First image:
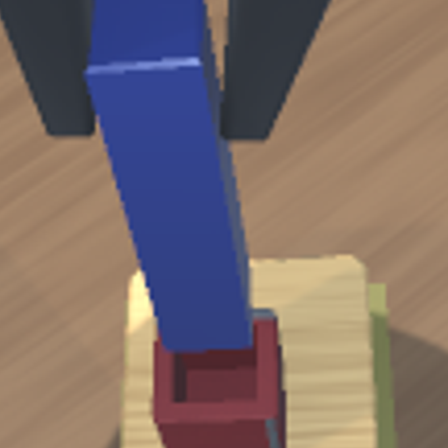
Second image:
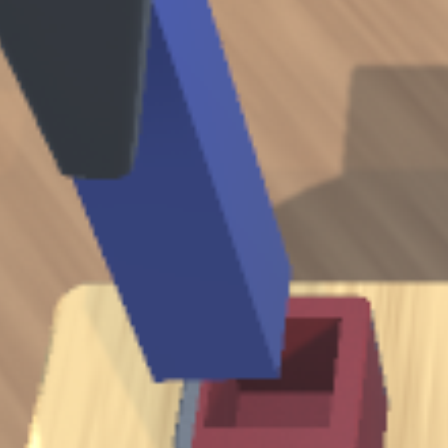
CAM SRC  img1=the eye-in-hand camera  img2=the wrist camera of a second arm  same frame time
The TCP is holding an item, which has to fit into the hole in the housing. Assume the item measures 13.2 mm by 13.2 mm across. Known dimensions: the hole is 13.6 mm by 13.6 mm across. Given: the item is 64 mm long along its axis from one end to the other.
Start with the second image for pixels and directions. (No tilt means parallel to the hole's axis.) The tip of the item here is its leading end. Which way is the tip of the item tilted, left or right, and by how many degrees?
Right, 3 degrees
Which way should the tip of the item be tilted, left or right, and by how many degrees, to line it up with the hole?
Left, 3 degrees
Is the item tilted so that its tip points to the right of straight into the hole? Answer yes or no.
yes
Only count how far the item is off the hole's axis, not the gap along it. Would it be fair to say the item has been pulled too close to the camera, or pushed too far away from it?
pushed
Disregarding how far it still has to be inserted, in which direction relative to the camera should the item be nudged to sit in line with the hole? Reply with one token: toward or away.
toward
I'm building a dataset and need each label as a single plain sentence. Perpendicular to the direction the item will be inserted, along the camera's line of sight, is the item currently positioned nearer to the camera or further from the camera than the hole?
It is positioned further from the camera.
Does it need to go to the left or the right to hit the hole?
right
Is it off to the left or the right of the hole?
left
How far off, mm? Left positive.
3.9 mm
